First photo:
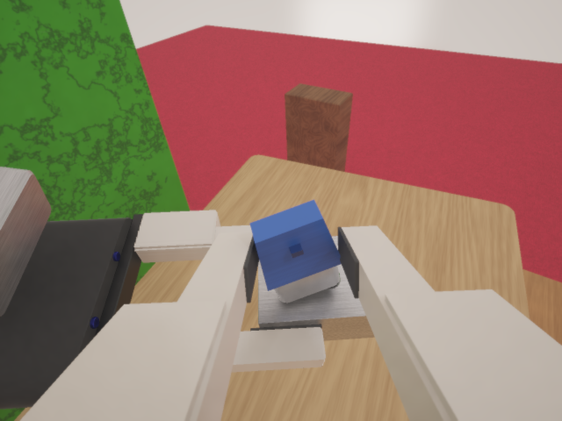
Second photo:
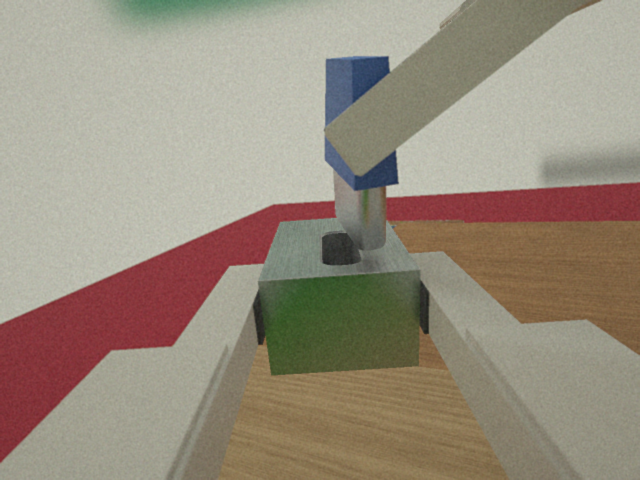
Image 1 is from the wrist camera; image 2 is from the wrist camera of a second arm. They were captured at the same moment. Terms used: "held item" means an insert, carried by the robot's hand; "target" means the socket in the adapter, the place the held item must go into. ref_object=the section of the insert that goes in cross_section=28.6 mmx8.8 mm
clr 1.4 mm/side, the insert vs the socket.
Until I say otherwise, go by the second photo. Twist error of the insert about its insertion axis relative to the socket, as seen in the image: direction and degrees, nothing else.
counterclockwise 13°
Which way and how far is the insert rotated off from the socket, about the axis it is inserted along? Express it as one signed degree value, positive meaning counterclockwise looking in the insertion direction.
+13°
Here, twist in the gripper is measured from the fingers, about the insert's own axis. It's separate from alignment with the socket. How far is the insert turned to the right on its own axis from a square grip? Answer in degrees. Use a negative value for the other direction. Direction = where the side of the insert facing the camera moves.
15
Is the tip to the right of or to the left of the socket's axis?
Right
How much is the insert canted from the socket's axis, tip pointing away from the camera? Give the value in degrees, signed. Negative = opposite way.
10
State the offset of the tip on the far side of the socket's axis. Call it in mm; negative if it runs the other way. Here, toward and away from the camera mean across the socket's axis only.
1
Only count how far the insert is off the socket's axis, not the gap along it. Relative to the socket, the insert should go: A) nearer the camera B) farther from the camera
A
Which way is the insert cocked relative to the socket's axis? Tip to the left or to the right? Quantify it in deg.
0°
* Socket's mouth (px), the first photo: (305, 278)
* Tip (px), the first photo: (308, 286)
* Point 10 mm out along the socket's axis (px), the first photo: (305, 267)
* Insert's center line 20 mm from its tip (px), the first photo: (301, 264)
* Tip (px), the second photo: (358, 229)
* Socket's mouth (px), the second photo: (339, 245)
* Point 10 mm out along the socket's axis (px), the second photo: (337, 215)
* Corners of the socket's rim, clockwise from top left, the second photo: (321, 232), (353, 230), (363, 262), (322, 265)
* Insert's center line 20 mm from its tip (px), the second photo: (357, 169)
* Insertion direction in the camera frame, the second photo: [0.07, 0.95, 0.32]
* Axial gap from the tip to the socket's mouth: 5 mm
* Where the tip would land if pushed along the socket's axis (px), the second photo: (359, 243)
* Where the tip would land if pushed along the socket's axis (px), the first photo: (308, 290)
